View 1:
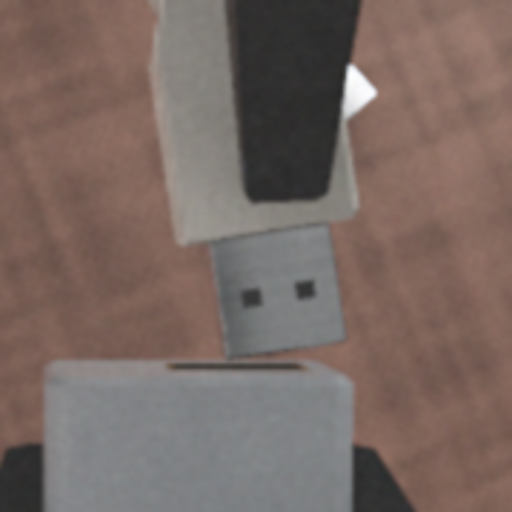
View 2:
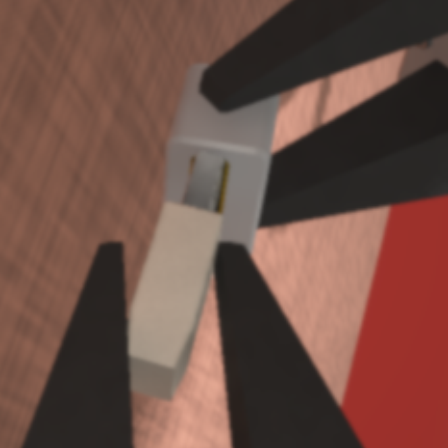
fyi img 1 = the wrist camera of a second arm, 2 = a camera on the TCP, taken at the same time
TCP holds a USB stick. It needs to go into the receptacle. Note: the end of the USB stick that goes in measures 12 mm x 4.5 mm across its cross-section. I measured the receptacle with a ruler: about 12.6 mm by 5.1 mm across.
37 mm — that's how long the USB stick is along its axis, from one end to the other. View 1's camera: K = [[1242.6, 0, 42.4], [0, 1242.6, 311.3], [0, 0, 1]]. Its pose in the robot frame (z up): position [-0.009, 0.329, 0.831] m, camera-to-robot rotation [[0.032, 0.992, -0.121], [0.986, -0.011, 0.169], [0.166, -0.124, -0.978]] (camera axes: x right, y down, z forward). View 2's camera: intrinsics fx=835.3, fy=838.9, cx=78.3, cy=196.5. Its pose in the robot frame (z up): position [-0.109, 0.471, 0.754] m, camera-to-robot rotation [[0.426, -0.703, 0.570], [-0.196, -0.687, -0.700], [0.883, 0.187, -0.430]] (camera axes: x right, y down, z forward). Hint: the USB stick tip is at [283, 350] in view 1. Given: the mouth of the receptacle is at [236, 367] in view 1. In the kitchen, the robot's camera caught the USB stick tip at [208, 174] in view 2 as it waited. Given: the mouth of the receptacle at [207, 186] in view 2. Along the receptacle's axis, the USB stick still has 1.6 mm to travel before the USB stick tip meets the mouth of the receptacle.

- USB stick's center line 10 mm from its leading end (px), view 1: [268, 251]
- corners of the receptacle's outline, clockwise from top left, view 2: [194, 157], [226, 162], [219, 213], [189, 208]
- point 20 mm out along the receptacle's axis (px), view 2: [187, 279]
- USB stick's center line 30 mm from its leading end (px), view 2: [160, 337]
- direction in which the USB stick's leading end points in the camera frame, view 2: [0.31, -0.81, 0.50]
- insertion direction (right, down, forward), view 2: [0.25, -0.73, 0.64]
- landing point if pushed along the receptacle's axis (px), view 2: [209, 167]
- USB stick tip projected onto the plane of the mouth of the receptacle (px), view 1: [283, 367]

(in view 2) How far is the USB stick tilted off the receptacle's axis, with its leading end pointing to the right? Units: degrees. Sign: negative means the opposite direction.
+3

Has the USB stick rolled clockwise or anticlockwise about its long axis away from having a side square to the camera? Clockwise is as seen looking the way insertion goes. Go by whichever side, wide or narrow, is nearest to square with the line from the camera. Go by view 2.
anticlockwise

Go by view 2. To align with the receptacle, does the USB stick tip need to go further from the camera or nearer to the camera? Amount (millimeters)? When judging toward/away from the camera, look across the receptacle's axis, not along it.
further, 5 mm

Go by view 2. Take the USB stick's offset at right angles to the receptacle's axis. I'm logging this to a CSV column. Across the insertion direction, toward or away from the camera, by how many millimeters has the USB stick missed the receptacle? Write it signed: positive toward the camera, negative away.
5

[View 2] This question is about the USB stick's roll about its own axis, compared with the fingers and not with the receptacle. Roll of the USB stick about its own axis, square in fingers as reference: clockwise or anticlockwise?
anticlockwise

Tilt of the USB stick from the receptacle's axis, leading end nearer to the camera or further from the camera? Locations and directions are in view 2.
nearer
